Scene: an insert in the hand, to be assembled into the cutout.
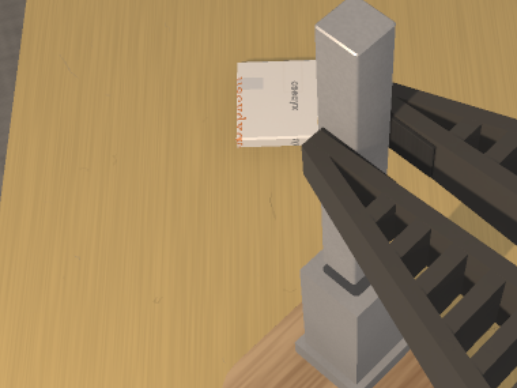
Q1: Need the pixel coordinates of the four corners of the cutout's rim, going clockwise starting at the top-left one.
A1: (320, 269), (353, 238), (389, 266), (356, 298)
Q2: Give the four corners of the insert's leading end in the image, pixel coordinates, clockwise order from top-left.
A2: (322, 260), (351, 233), (383, 258), (354, 286)
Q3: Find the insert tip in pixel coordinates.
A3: (352, 259)
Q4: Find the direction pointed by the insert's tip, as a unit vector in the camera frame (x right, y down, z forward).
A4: [0.00, 0.48, 0.88]
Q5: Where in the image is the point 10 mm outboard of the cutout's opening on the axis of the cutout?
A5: (355, 245)
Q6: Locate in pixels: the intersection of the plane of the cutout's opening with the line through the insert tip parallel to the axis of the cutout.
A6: (352, 266)
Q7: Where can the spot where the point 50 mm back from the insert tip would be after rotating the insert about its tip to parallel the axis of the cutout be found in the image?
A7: (353, 125)
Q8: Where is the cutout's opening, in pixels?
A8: (354, 268)
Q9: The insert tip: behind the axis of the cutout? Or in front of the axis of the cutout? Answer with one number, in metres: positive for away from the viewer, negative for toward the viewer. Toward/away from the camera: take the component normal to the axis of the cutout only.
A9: +0.0004
